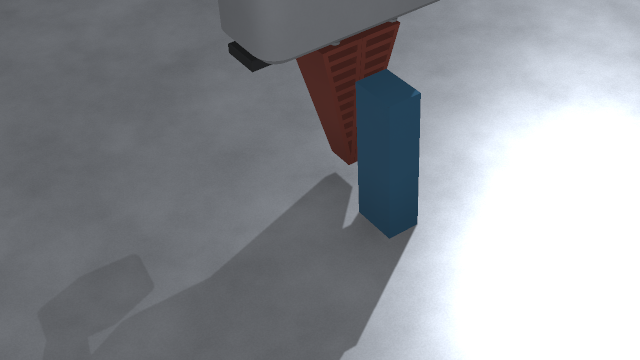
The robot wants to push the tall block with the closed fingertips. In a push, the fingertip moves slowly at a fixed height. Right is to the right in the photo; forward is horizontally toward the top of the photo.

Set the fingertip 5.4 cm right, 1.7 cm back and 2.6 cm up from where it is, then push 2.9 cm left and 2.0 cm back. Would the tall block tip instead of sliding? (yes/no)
yes

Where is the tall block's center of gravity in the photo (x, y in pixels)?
[387, 156]
